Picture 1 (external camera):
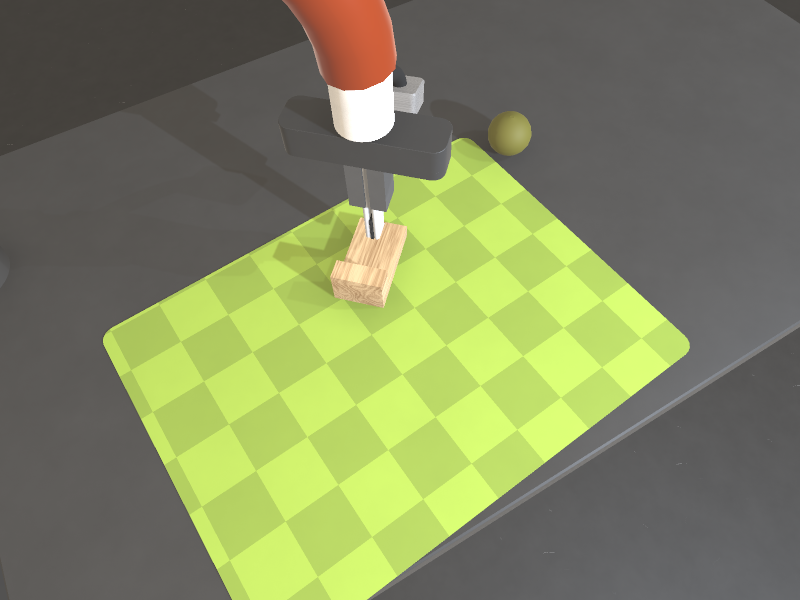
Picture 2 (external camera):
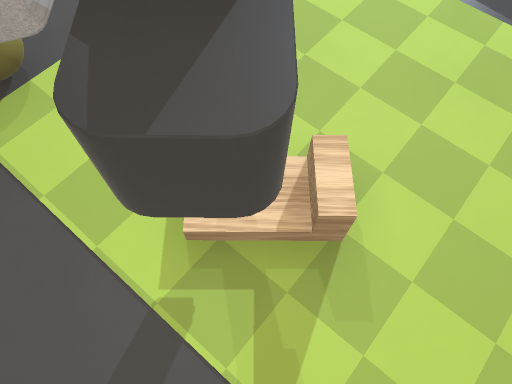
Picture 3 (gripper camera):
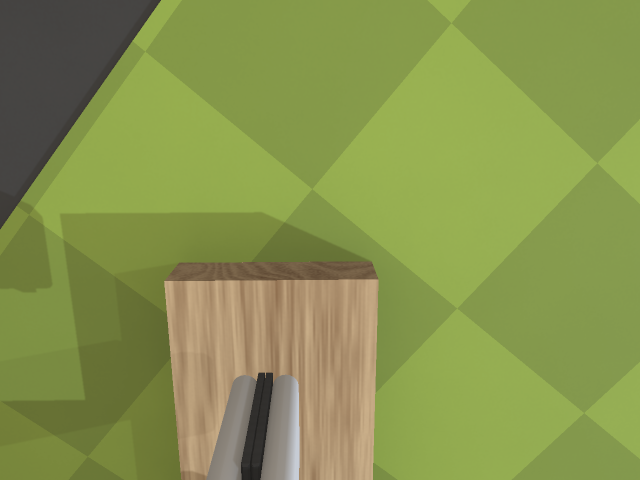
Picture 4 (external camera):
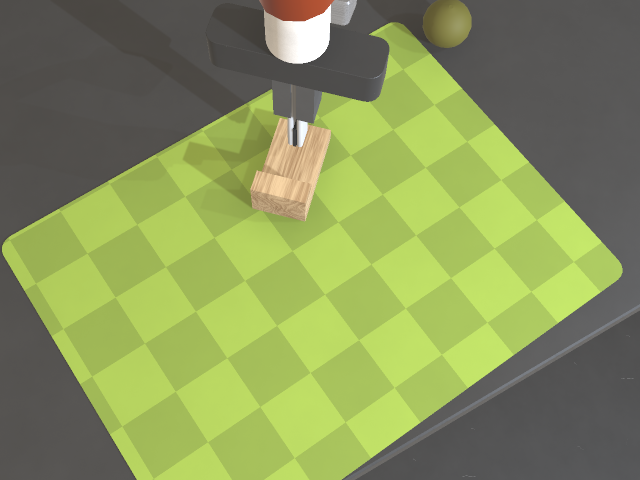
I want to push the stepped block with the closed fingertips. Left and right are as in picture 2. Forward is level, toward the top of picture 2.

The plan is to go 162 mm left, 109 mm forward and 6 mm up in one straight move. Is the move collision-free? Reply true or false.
false
